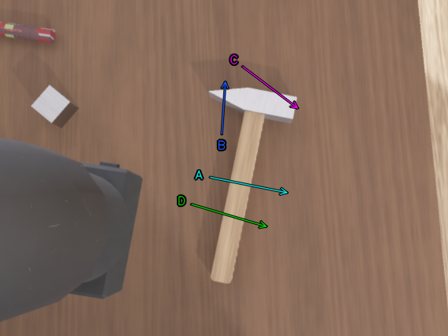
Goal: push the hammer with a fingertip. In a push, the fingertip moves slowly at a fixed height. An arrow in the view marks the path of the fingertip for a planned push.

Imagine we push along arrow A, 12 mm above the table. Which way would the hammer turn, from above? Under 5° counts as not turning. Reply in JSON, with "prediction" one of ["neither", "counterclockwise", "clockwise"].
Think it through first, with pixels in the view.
The push goes from (210, 177) to (286, 192).
In the view, it goes mostly right.
The center of mass is at (257, 114).
The push's line passes below the center of mass.
Pushing right, below the center of mass, turns it counterclockwise.
Answer: {"prediction": "counterclockwise"}
